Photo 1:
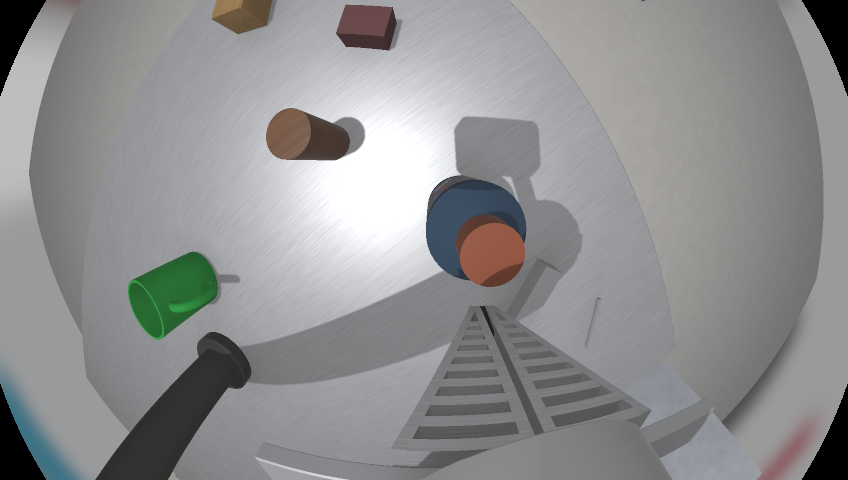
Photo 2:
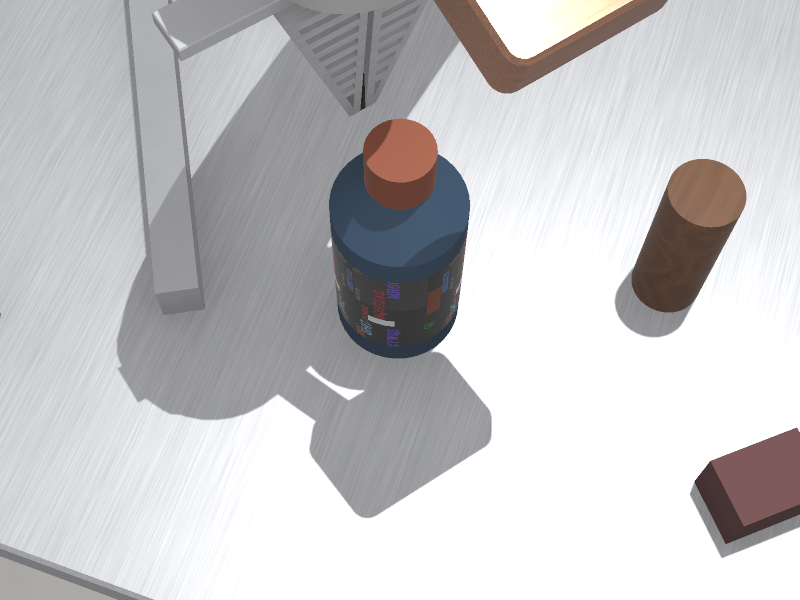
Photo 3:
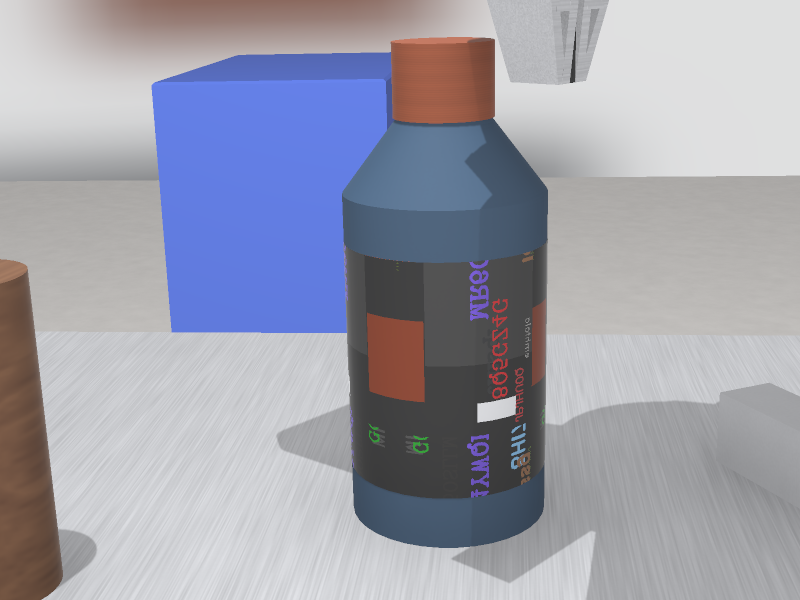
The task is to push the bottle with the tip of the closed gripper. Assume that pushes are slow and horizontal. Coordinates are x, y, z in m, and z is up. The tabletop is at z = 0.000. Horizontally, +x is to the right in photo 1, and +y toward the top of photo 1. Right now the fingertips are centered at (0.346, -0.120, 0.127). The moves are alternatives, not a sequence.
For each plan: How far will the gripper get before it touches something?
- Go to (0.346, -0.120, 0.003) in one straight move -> About 0.031 m
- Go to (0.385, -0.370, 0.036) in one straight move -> All the way
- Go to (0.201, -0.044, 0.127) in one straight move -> All the way
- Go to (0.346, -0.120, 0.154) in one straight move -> All the way
